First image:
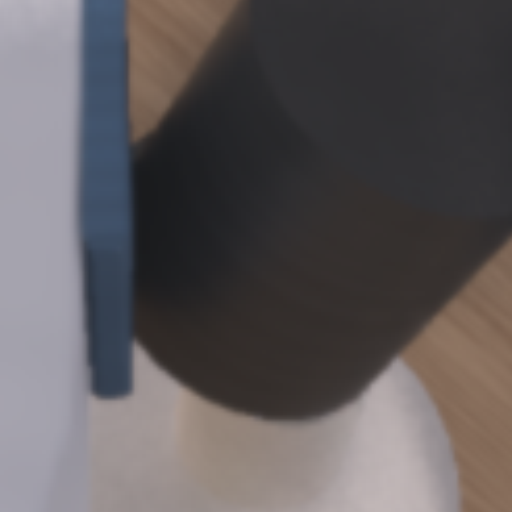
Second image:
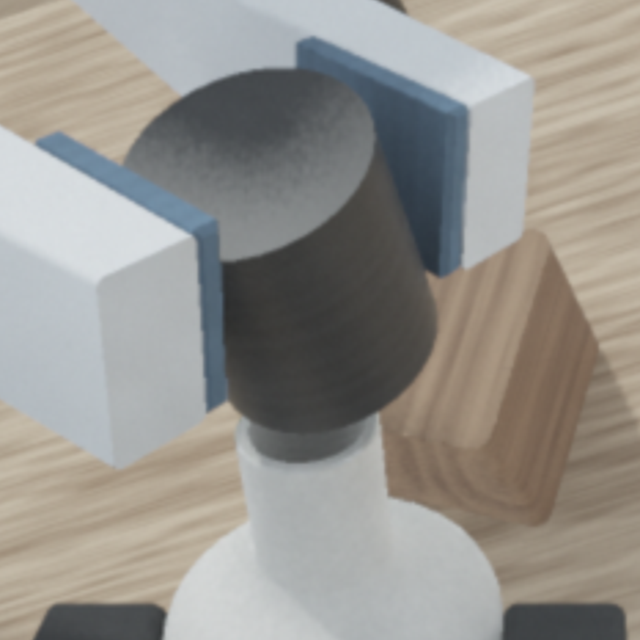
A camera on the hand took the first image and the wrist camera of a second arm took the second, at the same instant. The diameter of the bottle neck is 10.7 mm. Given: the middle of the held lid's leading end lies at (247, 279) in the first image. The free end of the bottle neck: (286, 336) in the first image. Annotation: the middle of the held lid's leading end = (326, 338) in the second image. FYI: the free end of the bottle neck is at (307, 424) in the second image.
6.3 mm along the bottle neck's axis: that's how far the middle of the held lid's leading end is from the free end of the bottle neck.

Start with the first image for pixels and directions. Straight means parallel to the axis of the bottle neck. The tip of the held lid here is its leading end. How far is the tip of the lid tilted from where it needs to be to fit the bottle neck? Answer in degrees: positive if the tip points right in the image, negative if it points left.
-16°
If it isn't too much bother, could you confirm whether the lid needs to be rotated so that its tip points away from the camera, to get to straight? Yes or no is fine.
Yes
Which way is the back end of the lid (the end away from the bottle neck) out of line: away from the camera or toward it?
Away from the camera
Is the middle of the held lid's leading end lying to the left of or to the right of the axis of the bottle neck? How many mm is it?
left, 3 mm
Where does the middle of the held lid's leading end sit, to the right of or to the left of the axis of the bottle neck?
left
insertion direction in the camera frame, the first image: [-0.06, 0.55, 0.83]
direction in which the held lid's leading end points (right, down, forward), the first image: [-0.37, 0.58, 0.73]
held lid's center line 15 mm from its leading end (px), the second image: (265, 203)
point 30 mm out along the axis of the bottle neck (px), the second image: (254, 57)
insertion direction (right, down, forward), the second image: [0.02, 0.84, 0.55]
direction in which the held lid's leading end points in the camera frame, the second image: [0.15, 0.63, 0.76]
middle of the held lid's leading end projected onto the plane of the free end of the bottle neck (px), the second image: (335, 405)
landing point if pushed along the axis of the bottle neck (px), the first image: (235, 333)
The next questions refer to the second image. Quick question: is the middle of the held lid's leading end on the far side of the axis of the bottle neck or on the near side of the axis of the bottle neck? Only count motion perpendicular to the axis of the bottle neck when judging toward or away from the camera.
far side
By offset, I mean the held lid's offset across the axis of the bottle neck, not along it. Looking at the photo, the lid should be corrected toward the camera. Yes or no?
Yes
